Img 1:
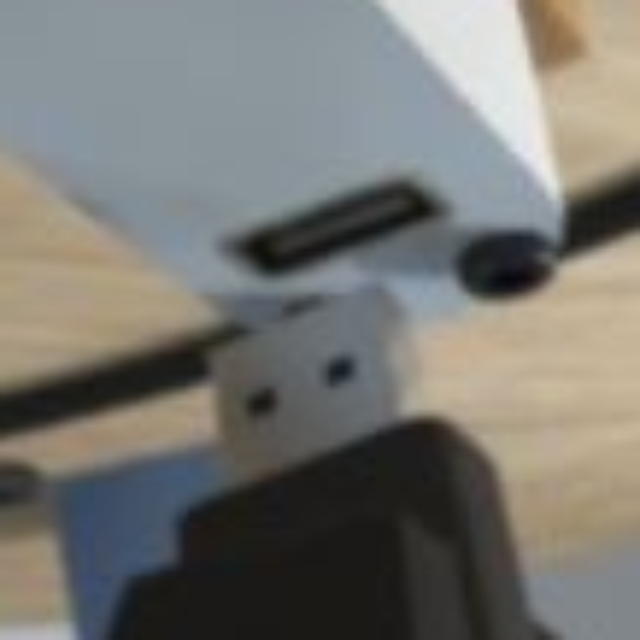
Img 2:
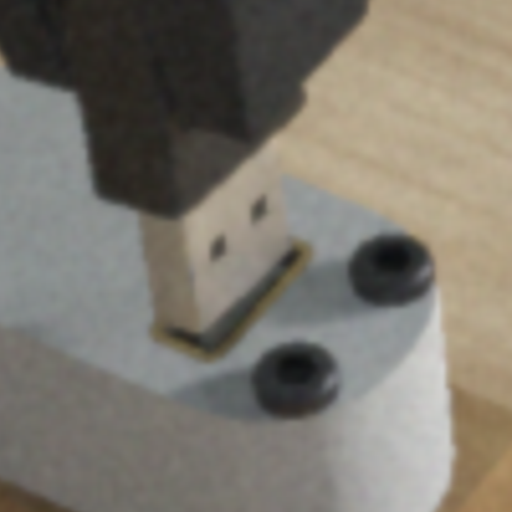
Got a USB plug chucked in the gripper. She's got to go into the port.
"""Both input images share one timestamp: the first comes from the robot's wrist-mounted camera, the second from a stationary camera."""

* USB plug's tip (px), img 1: (308, 331)
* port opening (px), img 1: (335, 230)
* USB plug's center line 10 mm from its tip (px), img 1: (328, 461)
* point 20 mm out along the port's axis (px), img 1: (370, 522)
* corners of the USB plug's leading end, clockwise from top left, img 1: (206, 349), (376, 275), (410, 310), (244, 382)
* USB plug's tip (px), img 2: (224, 285)
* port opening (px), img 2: (232, 291)
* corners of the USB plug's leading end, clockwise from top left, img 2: (152, 321), (245, 234), (293, 249), (201, 337)
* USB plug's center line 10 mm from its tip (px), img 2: (206, 173)
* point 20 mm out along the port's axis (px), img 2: (207, 95)
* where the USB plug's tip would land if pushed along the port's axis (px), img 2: (230, 333)
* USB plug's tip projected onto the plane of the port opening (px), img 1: (301, 263)
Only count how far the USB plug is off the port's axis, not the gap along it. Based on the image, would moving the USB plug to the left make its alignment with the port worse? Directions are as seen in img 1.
Yes
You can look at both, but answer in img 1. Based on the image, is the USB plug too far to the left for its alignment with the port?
Yes
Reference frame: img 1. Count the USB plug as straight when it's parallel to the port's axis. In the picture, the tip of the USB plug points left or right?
left
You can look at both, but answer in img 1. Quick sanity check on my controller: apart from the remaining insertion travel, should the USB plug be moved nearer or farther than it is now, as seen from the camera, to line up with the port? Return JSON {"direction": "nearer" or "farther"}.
{"direction": "nearer"}
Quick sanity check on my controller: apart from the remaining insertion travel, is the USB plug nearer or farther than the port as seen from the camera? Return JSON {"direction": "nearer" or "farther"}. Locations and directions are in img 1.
{"direction": "farther"}
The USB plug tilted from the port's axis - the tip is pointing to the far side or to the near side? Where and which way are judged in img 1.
far side
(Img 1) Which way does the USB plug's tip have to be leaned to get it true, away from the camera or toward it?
Toward
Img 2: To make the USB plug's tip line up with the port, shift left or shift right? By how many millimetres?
right, 1 mm
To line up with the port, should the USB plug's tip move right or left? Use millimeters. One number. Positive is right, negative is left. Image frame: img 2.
1
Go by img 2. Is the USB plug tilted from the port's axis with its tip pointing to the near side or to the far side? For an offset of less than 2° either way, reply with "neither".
near side
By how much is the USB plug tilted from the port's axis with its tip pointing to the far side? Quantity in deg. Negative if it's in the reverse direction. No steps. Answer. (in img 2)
-9
